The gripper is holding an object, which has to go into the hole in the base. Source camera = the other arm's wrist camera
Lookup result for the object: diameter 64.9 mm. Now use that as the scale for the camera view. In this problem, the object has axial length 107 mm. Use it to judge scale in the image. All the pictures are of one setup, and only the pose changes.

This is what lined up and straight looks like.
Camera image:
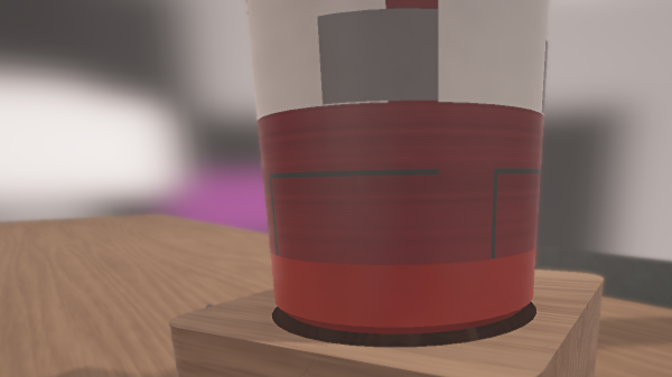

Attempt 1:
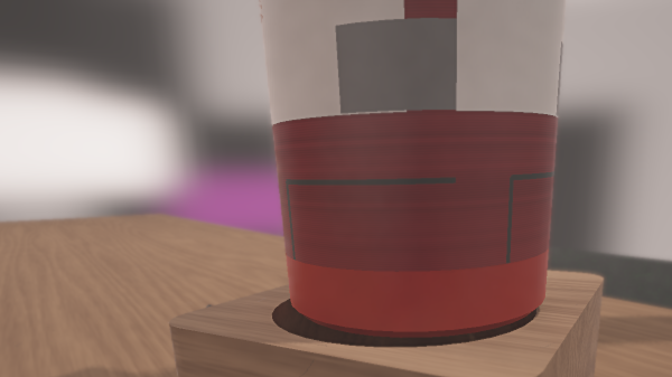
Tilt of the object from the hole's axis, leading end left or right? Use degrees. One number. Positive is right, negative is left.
0
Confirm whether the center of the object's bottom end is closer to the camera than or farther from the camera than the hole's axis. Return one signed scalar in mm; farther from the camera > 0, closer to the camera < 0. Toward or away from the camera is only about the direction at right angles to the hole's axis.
+2
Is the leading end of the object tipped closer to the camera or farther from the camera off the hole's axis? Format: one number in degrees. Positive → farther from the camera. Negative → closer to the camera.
+2

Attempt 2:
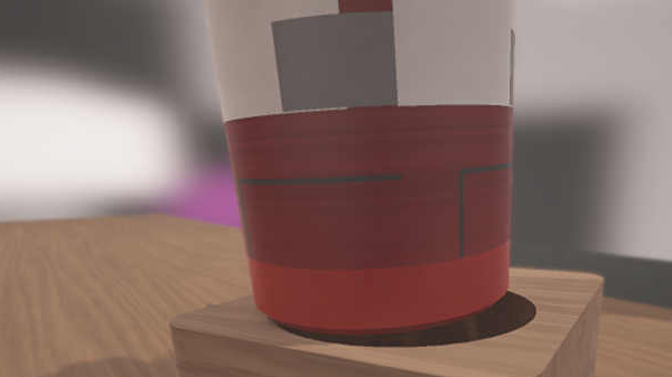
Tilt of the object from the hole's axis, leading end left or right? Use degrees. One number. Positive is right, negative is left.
+2
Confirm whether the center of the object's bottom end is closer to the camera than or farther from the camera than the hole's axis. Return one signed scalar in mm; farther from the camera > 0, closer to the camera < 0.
+2
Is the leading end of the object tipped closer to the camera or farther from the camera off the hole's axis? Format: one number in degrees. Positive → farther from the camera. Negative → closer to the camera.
+4

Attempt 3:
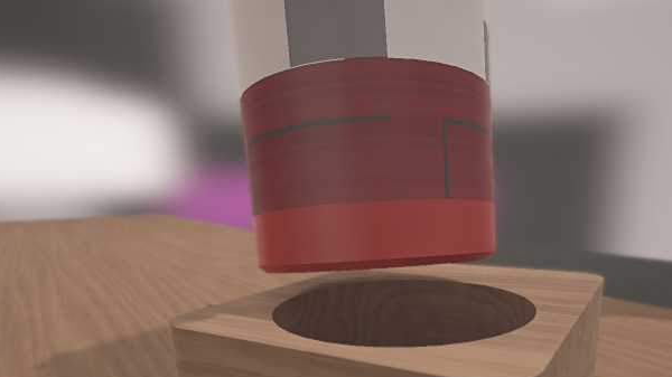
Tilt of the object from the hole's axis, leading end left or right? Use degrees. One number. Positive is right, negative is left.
+2
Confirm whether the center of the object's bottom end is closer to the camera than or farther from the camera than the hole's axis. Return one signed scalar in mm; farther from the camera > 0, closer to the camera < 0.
+12
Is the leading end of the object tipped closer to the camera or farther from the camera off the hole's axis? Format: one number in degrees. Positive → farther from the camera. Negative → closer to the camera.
-8

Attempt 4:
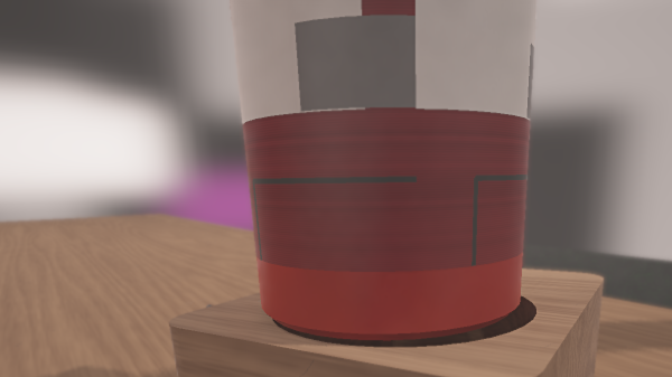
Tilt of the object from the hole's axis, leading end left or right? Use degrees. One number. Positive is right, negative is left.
0
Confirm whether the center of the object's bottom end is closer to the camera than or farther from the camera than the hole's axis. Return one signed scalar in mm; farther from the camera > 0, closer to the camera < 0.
0
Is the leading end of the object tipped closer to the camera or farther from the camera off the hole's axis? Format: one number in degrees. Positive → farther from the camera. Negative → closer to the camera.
0

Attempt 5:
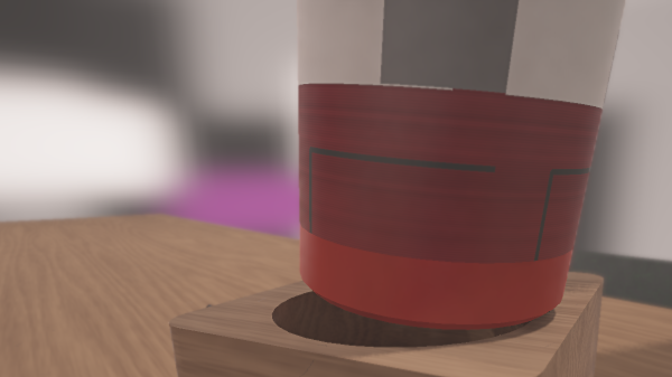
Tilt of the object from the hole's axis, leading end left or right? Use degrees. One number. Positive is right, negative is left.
-5
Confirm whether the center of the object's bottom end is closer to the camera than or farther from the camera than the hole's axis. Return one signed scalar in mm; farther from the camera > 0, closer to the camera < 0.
-1
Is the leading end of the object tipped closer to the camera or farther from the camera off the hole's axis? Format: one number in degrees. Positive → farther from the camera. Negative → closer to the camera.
+6

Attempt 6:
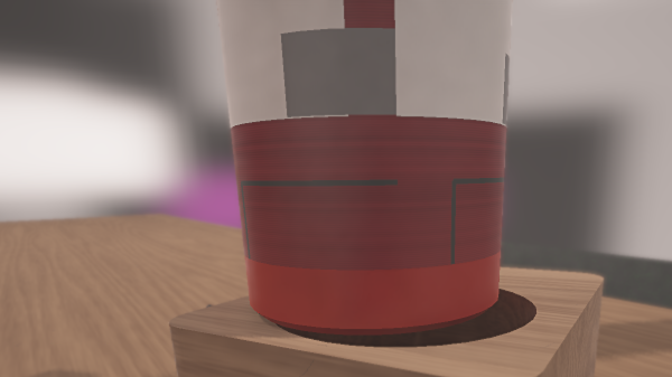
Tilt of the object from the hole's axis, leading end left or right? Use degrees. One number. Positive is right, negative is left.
0
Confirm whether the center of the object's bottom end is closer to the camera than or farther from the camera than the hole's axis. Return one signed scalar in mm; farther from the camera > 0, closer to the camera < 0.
+5
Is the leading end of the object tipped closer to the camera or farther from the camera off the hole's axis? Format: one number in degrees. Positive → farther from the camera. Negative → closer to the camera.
+1

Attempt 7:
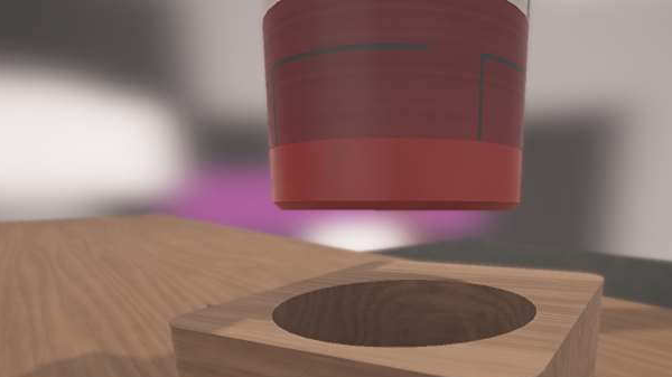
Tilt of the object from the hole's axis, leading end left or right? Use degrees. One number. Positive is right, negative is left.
-1
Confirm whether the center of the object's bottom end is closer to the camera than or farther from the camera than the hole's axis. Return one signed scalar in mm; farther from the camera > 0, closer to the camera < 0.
+12
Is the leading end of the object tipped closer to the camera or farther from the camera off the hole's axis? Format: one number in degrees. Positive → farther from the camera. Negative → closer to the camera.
-3
